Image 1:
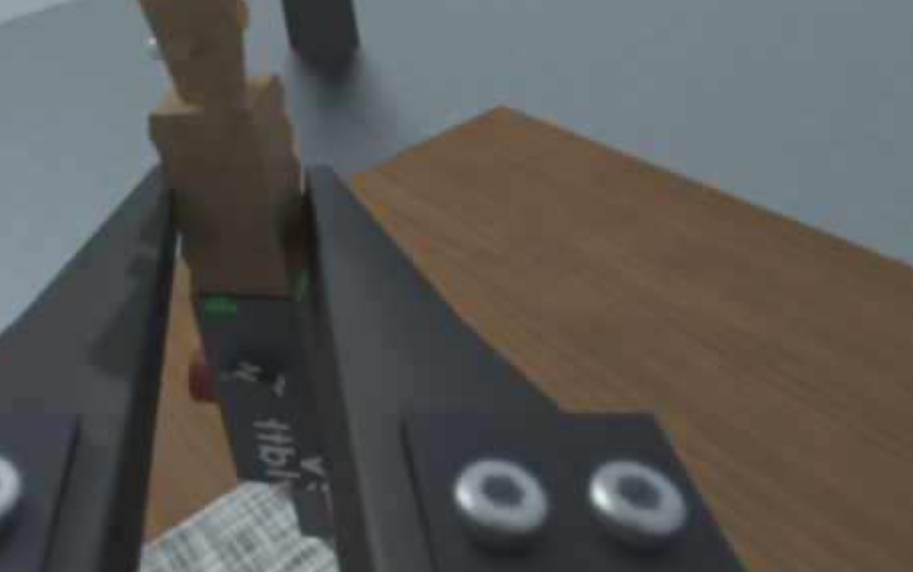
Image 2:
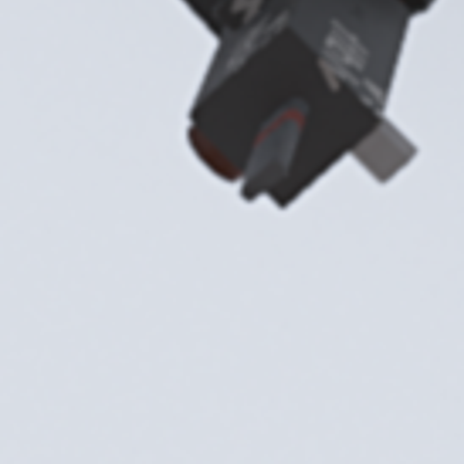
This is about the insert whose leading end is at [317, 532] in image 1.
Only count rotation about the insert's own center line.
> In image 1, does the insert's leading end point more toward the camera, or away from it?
away

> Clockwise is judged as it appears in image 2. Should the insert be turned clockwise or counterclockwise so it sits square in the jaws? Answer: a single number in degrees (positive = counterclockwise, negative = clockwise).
-19

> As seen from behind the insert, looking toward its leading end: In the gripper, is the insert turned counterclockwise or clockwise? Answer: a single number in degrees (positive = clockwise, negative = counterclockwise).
19

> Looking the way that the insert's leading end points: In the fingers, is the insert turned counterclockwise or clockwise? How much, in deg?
19 degrees clockwise

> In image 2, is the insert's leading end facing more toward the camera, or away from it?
toward

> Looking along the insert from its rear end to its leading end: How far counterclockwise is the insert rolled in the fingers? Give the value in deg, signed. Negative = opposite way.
-19
